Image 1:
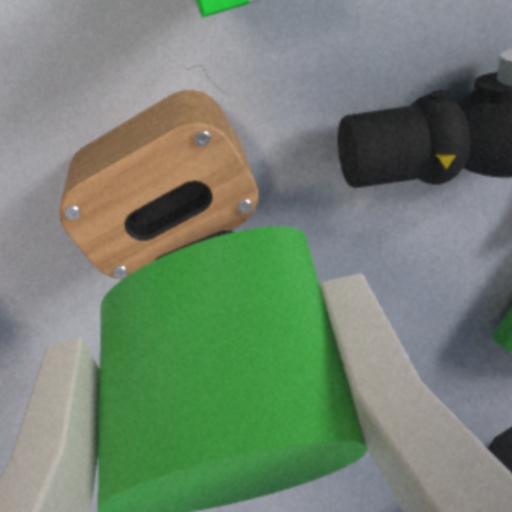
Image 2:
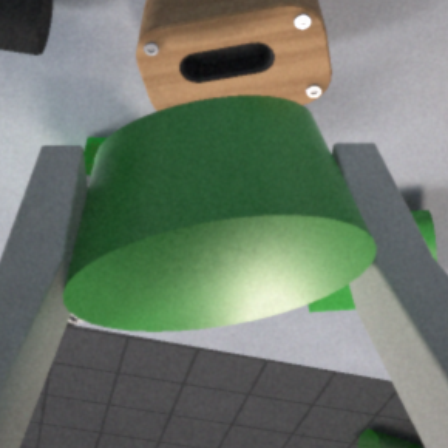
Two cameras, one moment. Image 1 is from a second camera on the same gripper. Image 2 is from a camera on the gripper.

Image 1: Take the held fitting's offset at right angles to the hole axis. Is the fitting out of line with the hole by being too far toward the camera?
Yes
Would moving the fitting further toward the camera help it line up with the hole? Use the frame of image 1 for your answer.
No
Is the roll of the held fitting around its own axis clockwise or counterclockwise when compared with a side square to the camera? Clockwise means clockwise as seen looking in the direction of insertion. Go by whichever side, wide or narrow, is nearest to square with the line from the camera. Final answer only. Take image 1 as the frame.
counterclockwise
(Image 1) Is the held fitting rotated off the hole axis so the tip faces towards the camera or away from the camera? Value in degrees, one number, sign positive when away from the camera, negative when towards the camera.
-16
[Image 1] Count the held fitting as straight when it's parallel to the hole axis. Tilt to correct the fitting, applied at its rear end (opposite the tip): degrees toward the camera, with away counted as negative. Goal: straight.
16°
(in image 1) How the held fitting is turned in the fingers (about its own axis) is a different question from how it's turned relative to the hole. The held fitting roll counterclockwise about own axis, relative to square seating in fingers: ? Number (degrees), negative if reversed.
12
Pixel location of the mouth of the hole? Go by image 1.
(168, 211)
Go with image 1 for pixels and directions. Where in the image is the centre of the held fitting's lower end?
(195, 251)
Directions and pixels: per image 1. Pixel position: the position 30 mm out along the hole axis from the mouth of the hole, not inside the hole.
(173, 278)
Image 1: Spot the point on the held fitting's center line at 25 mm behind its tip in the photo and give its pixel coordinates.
(206, 345)
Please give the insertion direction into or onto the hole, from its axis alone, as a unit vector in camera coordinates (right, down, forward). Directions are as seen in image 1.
[-0.04, -0.52, 0.85]
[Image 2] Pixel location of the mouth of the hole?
(226, 63)
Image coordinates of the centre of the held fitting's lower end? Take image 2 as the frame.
(202, 126)
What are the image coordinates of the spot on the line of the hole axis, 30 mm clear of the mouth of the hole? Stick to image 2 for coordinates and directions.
(228, 140)
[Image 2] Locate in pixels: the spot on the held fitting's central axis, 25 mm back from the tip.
(207, 183)
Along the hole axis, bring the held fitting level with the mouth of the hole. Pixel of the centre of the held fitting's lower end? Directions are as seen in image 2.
(203, 66)
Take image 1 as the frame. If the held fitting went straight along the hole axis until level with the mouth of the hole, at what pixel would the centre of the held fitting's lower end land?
(188, 201)
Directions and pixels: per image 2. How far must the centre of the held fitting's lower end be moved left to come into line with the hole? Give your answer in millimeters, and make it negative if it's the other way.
-6
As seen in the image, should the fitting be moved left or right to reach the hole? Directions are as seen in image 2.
Right
